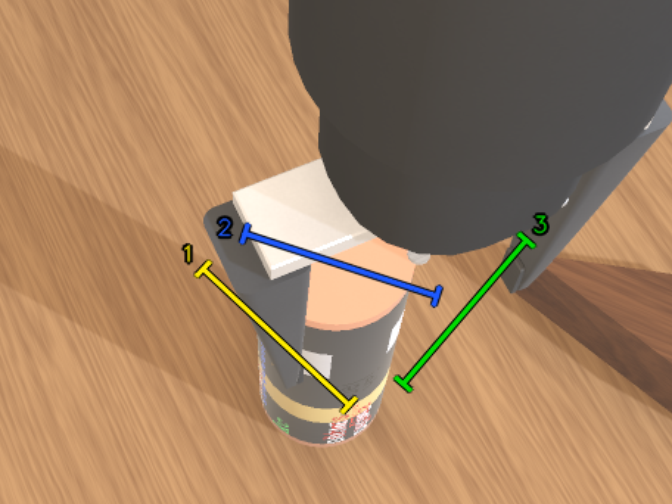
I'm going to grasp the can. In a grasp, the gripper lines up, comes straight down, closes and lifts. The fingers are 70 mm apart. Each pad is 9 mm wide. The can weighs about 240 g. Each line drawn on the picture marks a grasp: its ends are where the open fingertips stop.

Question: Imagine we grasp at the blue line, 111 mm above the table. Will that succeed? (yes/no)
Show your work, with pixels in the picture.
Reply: Open fingertips: [244, 233] and [436, 296]
Way in: clear.
The fingers overlap it by 23 mm from their tips.
Width at the pads: 52 mm
Once gripped, the pads press on it about 5° from head-on.
Weight: about 240 g
Center of mass: [327, 328], 6 mm horizontally from the middle of where it's gripped
The pads can hold that.
Answer: yes
